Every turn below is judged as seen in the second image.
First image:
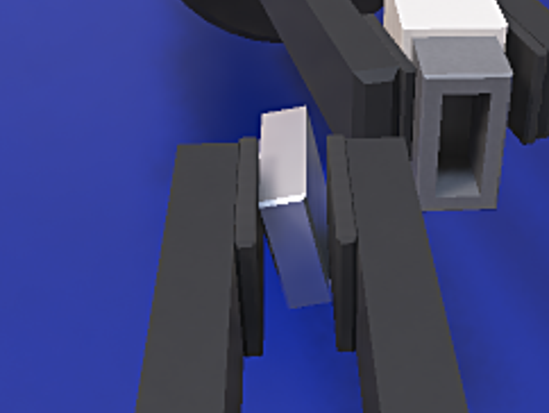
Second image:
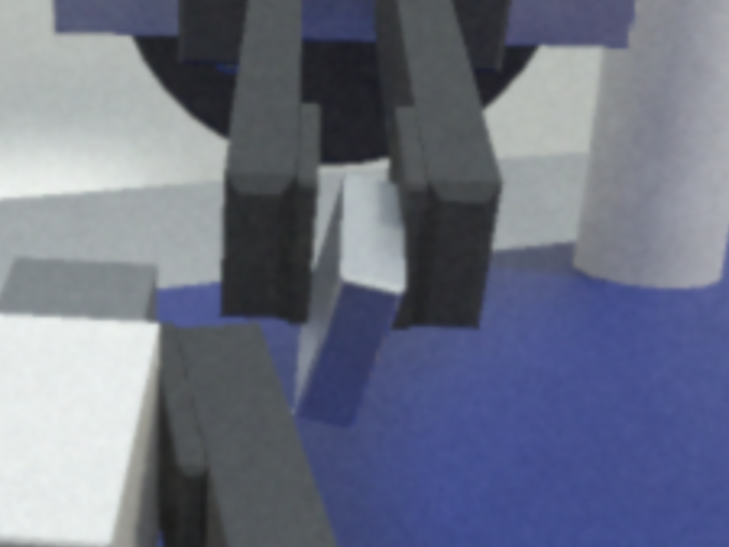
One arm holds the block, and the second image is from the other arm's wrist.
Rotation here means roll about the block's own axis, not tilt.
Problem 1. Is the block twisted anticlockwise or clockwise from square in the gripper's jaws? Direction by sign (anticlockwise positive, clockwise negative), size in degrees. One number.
-11
